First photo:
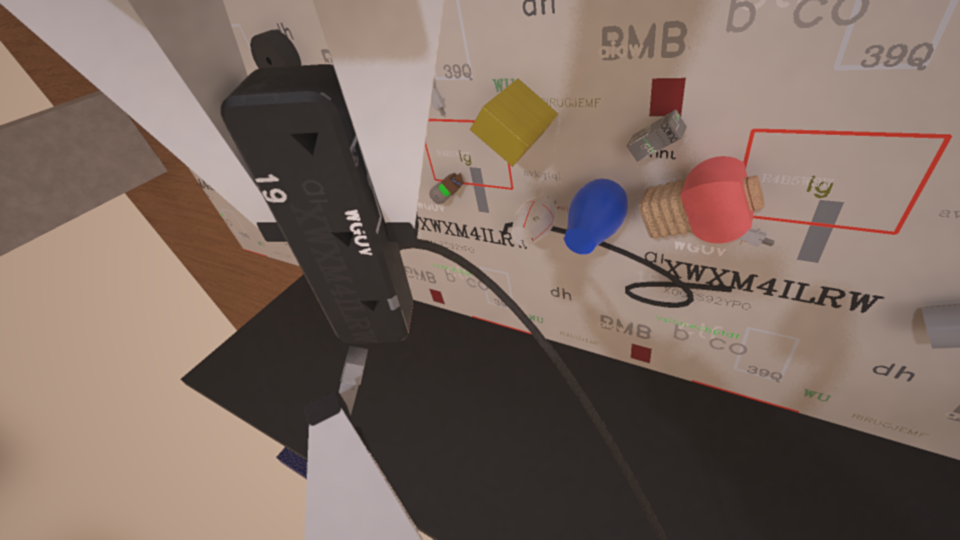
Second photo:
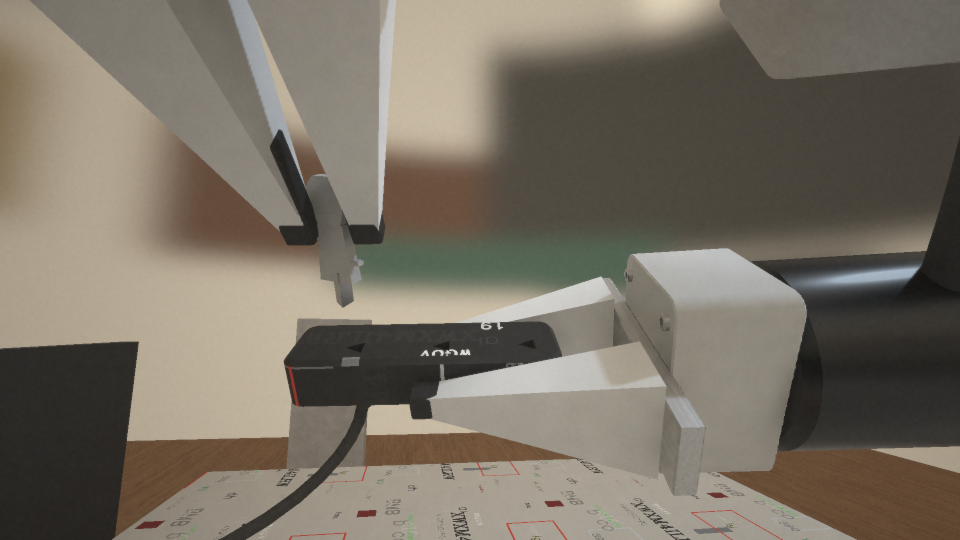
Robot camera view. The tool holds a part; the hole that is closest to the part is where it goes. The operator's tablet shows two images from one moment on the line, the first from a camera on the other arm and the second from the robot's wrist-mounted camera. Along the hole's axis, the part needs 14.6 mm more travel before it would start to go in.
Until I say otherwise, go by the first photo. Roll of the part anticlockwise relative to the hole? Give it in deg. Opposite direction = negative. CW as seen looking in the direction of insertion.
-24
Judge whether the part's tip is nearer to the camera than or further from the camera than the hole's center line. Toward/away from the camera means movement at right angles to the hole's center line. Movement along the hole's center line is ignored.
Further
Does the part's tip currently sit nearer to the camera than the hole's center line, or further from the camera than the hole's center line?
Further
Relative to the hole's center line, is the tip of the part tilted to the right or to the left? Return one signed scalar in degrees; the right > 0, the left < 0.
0
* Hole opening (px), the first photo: (371, 304)
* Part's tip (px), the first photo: (358, 350)
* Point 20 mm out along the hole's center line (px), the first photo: (357, 361)
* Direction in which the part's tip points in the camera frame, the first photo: [0.00, -0.72, 0.70]
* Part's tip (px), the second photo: (344, 303)
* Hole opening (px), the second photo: (357, 347)
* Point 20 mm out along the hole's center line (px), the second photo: (349, 289)
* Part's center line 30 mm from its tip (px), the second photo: (331, 208)
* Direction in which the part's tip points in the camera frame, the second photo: [0.01, 0.93, 0.36]
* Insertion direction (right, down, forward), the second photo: [0.01, 0.93, 0.36]
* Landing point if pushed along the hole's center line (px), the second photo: (350, 344)
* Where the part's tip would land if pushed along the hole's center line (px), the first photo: (367, 310)
